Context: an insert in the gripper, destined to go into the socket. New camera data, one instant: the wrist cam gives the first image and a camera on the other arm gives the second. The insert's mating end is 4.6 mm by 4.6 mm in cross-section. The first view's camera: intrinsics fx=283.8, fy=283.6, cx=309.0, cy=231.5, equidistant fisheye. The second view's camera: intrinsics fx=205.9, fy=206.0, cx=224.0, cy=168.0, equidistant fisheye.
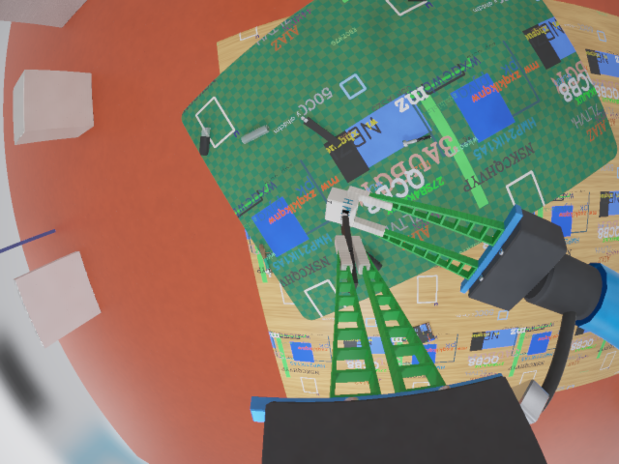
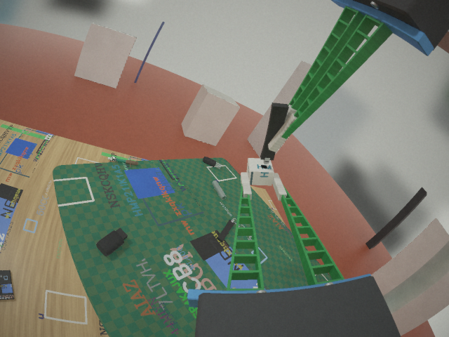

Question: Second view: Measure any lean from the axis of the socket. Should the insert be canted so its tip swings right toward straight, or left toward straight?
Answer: Right

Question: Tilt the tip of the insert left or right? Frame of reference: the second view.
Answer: Right

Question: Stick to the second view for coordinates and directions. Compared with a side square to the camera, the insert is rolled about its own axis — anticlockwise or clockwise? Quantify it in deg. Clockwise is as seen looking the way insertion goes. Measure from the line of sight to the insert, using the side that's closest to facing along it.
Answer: Hard to tell from this view: somewhere between 1° clockwise and 87° anticlockwise. A closer look or another angle would help.

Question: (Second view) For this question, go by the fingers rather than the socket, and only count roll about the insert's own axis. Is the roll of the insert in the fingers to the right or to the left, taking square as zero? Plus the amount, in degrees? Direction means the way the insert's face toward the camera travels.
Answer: Hard to tell from this view: probably between 11° left and 36° right. I'd look again from closer, or from another side.

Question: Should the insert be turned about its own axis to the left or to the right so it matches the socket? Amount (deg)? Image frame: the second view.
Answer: Can't tell exactly from this view: somewhere between 35° left and 13° right. I'd look again from closer, or from another side.

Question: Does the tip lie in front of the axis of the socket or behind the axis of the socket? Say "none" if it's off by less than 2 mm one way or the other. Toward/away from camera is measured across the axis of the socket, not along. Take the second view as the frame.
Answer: none

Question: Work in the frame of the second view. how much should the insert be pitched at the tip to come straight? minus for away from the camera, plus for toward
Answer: +19°
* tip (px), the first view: (343, 213)
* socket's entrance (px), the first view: (345, 212)
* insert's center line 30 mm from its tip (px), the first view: (347, 244)
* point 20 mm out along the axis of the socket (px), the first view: (339, 230)
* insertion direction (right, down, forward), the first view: [0.31, -0.70, 0.64]
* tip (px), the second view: (265, 163)
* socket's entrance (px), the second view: (264, 166)
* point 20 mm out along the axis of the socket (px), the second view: (266, 147)
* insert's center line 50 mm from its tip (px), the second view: (276, 121)
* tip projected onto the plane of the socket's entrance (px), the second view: (264, 166)
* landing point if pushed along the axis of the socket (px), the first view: (344, 211)
